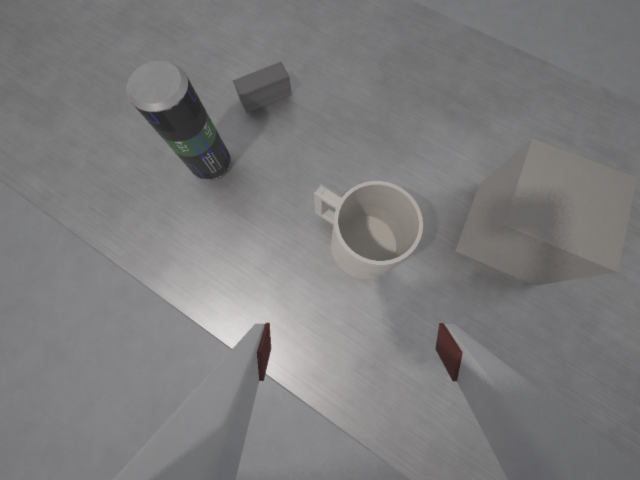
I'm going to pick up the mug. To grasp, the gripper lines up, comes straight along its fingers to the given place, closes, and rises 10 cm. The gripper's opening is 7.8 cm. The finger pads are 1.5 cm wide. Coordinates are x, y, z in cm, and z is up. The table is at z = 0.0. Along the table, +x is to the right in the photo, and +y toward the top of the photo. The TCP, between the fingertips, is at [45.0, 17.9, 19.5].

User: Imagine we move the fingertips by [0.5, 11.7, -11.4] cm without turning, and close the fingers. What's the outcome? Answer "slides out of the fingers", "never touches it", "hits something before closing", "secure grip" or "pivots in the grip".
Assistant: secure grip

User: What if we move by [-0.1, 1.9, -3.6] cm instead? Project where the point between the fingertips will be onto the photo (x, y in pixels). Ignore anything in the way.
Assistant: [345, 299]

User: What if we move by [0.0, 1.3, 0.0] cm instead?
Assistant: [352, 307]

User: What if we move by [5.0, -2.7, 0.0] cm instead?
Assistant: [467, 400]

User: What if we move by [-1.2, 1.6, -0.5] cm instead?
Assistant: [327, 302]

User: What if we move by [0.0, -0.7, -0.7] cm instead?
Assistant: [352, 349]

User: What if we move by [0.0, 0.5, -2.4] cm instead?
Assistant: [348, 324]

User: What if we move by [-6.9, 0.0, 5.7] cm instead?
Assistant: [130, 345]

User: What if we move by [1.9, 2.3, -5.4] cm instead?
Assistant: [371, 295]
